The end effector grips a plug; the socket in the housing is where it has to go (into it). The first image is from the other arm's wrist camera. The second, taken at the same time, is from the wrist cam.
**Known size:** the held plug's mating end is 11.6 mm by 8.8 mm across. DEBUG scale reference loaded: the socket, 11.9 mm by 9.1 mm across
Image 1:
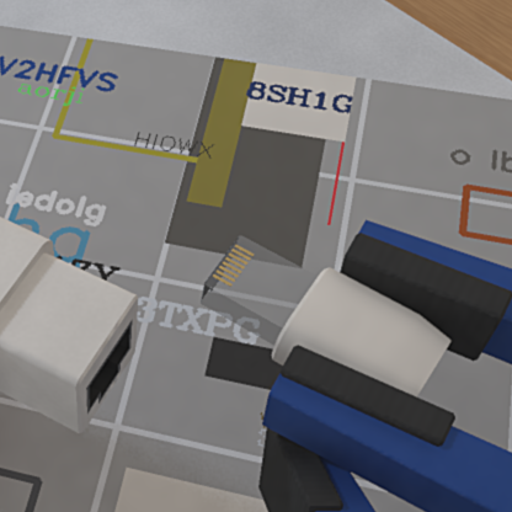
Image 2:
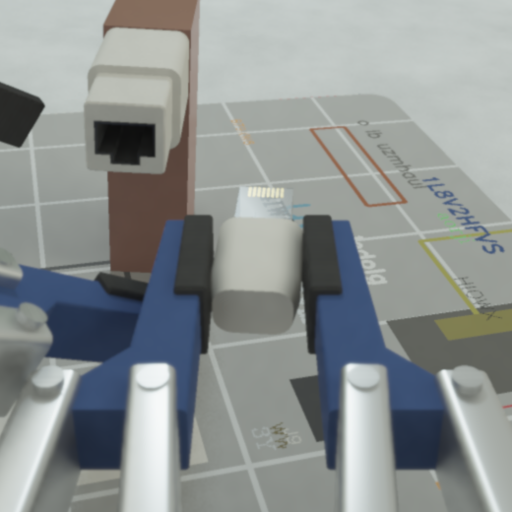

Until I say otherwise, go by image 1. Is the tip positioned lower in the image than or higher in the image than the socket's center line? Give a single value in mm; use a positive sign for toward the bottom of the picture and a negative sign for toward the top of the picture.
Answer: -21.4
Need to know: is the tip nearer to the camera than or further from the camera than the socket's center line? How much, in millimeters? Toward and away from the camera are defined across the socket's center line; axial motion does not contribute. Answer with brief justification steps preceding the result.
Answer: Image 1: tip at [219, 269], socket at [109, 367]
Image 2: tip at [266, 199], socket at [124, 139]
Let g be the gap along the axis, d the offset away from image 1's camera, and s the offset downward in image 1
s ≈ -21.4 mm
In image 1 it looks 9.2 mm out along the axis: 0.97 g + 0.24 d + 0.02 s = 9.2
In image 2 it looks 33.4 mm across the axis (right is positive): 0.73 d - 0.69 s = 33.4
Solving: g = 3.6 mm, d = 25.5 mm
Answer: 25.5 mm further
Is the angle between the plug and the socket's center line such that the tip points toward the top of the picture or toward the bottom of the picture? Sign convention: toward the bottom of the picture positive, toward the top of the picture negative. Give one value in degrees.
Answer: -5
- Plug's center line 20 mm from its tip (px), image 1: [325, 327]
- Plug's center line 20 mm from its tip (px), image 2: [259, 254]
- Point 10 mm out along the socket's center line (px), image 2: [118, 161]
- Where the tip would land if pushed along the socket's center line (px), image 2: [266, 191]
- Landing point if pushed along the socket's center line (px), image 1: [200, 260]
